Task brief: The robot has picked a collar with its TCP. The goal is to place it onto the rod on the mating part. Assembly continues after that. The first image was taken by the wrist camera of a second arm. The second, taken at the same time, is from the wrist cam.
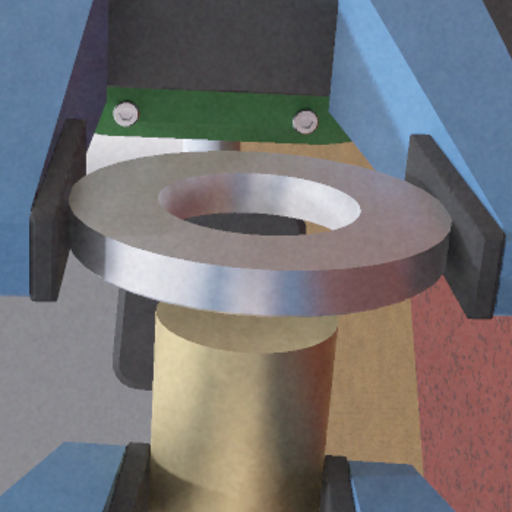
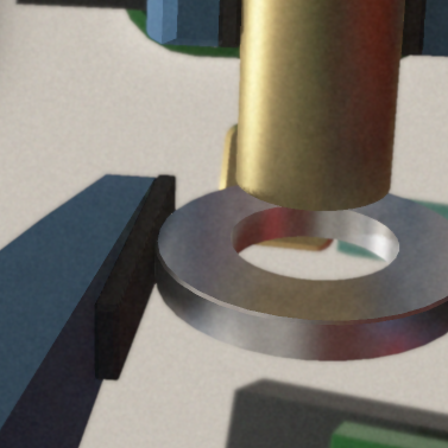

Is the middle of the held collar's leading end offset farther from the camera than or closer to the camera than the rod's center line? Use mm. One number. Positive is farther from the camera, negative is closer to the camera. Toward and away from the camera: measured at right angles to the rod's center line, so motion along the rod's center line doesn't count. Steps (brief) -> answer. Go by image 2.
Leading end at (314, 239), rod at (313, 178)
Gap along the axis ≈ 6.7 mm
Pushed straight on, it lands at (317, 185)
Its miss has a component of 6.0 px closer to the camera
Scale that way ≈ 3.34 px/mm
Offset = 6.0 / 3.34 = 1.8 mm
=> -1.8
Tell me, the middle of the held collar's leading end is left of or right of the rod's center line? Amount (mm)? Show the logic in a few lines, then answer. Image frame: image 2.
Leading end at (314, 239), rod at (313, 178)
Gap along the axis ≈ 6.7 mm
Pushed straight on, it lands at (317, 185)
Its miss has a component of 4.6 px right
Scale that way ≈ 8.78 px/mm
Offset = 4.6 / 8.78 = 0.5 mm
=> right, 0.5 mm
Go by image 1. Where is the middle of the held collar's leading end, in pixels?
(255, 244)
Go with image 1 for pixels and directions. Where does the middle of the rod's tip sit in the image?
(247, 314)
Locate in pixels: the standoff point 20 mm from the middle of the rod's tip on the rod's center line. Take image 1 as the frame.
(261, 113)
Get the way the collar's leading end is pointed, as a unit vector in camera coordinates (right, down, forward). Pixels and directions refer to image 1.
[-0.05, 0.92, 0.38]
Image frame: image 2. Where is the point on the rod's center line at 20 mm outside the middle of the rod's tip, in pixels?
(304, 333)
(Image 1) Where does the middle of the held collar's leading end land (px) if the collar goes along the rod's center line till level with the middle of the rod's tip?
(251, 307)
